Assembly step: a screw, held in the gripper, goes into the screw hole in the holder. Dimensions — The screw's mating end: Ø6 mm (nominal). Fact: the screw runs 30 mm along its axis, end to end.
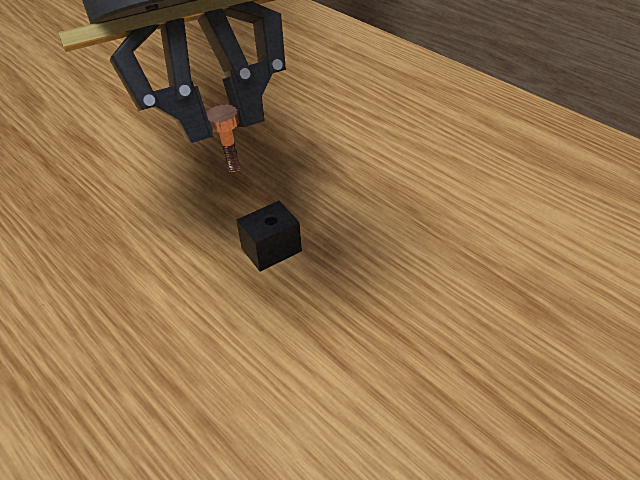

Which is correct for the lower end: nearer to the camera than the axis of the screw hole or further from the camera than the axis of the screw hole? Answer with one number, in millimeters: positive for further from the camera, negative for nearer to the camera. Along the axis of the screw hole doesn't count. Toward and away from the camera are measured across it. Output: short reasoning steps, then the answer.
Lower end at [234, 168], screw hole at [270, 219]
Gap along the axis ≈ 39.6 mm
Pushed straight in, it lands at [244, 228]
Its miss has a component of 4.6 px nearer to the camera
Scale that way ≈ 1.33 px/mm
Offset = 4.6 / 1.33 = 3.5 mm
So: -3.5
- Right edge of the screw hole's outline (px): [277, 218]
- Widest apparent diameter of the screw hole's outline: 13 px
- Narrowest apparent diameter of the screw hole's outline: 9 px
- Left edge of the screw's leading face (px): [228, 169]
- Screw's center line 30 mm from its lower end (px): [221, 113]
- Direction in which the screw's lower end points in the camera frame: [0.09, 0.71, 0.70]
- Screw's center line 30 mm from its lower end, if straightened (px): [224, 114]
